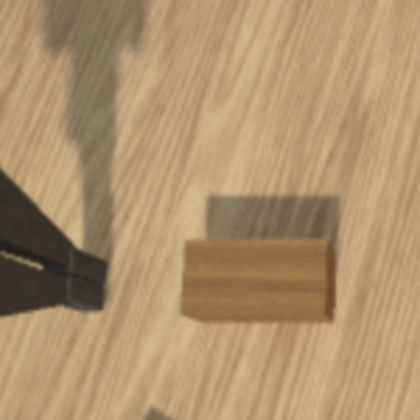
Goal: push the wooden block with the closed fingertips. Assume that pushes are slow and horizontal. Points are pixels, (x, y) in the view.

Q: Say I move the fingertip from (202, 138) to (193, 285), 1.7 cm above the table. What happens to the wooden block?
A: It slides, and turns counterclockwise by about 40° (seen from above).
